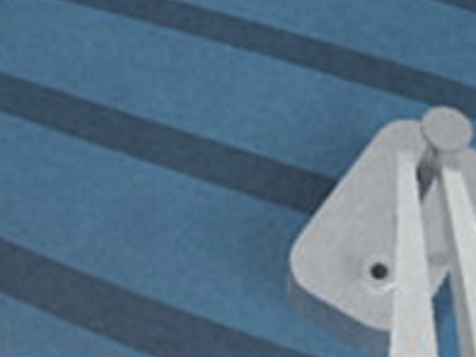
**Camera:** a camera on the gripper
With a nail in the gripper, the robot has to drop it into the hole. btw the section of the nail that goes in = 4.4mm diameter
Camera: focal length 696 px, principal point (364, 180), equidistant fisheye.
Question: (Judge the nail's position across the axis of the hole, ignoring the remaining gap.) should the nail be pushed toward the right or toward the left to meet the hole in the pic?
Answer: toward the left

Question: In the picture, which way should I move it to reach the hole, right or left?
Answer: left

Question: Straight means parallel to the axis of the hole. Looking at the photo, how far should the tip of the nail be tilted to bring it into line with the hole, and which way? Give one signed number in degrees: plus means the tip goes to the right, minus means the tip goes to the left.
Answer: 4°

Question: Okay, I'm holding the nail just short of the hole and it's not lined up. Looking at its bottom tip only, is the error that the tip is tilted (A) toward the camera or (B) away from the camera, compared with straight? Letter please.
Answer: B
